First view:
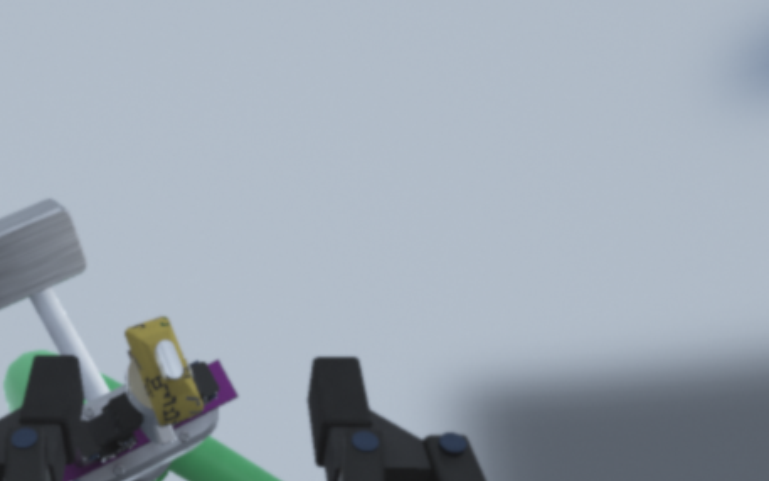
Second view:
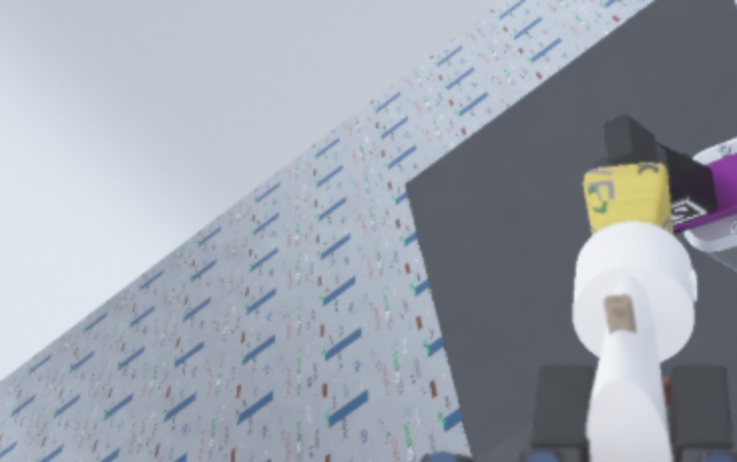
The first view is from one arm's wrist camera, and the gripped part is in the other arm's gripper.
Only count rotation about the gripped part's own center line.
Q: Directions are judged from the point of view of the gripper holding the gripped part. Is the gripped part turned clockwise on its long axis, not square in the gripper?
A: No

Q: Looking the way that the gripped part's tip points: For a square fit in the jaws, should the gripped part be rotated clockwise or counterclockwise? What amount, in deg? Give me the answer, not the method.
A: Clockwise, 7 degrees
